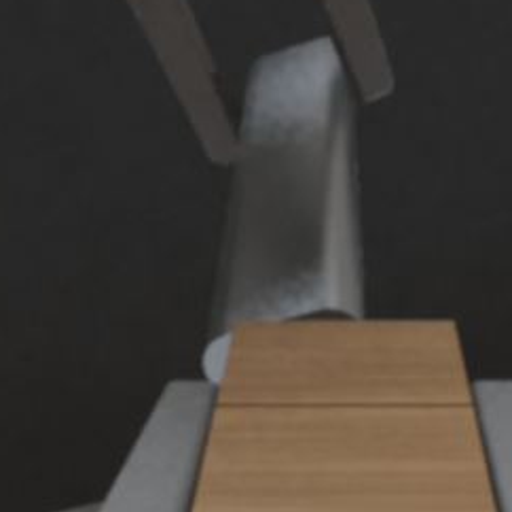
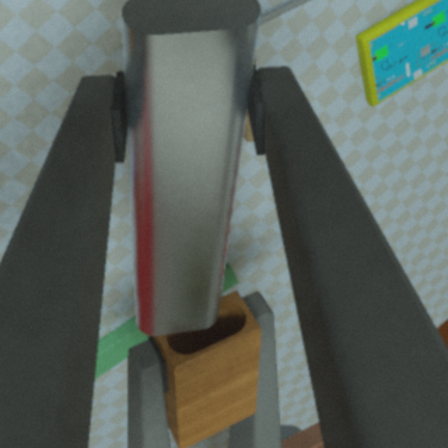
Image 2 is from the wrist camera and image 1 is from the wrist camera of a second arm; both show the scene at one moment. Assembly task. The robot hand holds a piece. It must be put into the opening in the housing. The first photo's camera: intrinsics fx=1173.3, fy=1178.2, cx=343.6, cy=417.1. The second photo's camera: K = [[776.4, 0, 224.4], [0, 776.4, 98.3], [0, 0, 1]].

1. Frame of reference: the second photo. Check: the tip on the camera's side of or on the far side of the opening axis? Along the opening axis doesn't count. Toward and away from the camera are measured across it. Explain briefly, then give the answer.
The second photo: tip at (177, 314), opening at (206, 327)
The first photo: tip at (284, 352), opening at (344, 372)
Let g be the gap along the axis, d the offset away from the second photo's camera, and s the offset to the right in the second photo
s ≈ -8.2 mm
In the second photo it looks 3.5 mm out along the axis: 0.53 g + 0.85 d + 0.03 s = 3.5
In the first photo it looks 2.7 mm out along the axis: 0.41 g - 0.83 d + 0.37 s = 2.7
Solving: g = 10.1 mm, d = -1.9 mm
So: camera's side

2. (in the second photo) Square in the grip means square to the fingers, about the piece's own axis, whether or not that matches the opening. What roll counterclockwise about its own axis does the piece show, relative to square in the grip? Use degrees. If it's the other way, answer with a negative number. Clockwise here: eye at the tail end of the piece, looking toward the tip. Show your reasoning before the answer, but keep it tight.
Across its tip, its midline runs from (136, 320) to (217, 309)
Square in the fingers, that would run from (136, 316) to (218, 313)
So it's rolled about 6° counterclockwise
So: 6

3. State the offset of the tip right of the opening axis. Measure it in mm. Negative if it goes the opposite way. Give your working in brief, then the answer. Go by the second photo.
Tip at (177, 314), opening at (206, 327)
Gap along the axis ≈ 10.1 mm
Pushed straight in, it lands at (178, 334)
Its miss has a component of 28.6 px left
Scale that way ≈ 3.48 px/mm
Offset = 28.6 / 3.48 = 8.2 mm
So: -8.2

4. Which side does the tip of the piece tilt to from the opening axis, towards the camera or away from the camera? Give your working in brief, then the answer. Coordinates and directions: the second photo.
If it were straight, the piece would be seen about 33° from end-on
It's seen about 25° from end-on
Its tail end leans 33 - 25 = 8° towards the camera, so its tip points away from the camera
So: away

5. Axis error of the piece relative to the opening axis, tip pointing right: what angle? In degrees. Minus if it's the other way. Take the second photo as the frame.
-3

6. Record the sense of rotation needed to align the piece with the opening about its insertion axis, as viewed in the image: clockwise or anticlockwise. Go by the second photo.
anticlockwise

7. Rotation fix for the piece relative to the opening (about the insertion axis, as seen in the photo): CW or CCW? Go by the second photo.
CCW
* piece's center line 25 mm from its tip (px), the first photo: (289, 267)
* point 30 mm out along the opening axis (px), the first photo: (344, 291)
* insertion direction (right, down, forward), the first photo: [0.00, 0.45, -0.89]
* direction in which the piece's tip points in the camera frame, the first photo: [0.01, 0.58, -0.82]
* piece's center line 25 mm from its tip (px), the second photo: (179, 272)
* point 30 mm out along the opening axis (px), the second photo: (206, 264)
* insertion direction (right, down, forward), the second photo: [-0.01, 0.75, 0.66]
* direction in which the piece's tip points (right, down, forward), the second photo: [-0.07, 0.65, 0.76]
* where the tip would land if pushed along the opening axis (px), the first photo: (280, 383)

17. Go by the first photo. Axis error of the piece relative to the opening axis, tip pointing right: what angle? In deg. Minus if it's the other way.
1
